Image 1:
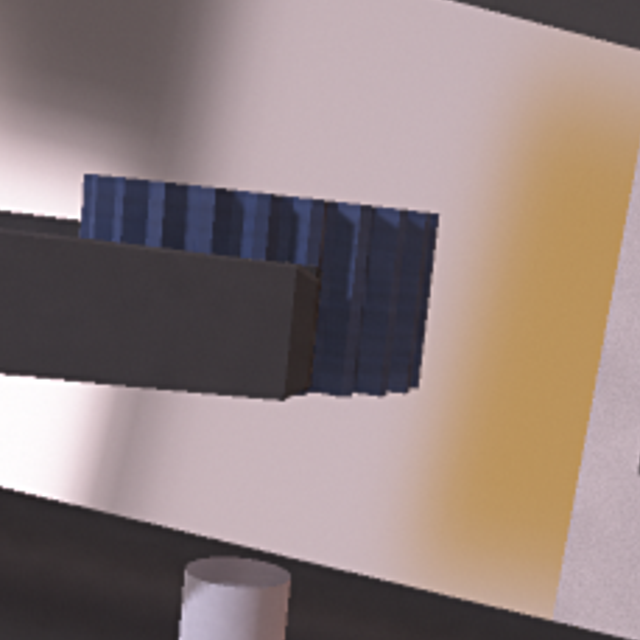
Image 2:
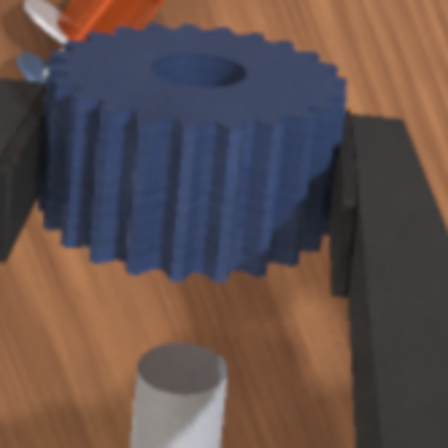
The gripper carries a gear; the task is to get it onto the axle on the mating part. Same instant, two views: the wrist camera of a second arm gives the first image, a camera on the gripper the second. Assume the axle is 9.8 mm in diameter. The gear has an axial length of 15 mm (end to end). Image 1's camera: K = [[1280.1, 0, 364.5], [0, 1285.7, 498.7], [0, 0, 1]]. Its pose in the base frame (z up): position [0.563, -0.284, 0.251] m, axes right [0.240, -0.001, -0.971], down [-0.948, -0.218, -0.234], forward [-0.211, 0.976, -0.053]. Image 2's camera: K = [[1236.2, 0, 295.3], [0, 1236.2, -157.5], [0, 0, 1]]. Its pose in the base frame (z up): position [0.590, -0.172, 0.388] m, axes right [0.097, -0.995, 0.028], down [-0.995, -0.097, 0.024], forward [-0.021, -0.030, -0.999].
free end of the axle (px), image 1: [238, 572]
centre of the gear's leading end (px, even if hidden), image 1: [248, 366]
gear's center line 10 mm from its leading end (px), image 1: [258, 254]
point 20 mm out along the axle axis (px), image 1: [257, 357]
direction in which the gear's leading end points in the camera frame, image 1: [-0.11, 0.97, 0.22]
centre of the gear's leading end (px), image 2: [186, 207]
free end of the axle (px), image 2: [182, 367]
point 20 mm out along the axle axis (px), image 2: [198, 195]
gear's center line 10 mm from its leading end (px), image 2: [195, 117]
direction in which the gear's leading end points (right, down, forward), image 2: [-0.10, 0.98, 0.15]
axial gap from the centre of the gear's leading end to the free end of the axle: 19 mm
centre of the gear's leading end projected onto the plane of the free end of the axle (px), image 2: [171, 371]
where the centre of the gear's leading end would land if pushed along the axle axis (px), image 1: [230, 567]
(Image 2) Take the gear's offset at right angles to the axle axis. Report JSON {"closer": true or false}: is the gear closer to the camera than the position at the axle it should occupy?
{"closer": true}
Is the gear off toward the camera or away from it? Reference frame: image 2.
toward
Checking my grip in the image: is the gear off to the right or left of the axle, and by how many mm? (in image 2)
Left, 1 mm
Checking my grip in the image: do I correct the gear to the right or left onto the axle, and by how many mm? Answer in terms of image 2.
Right, 1 mm
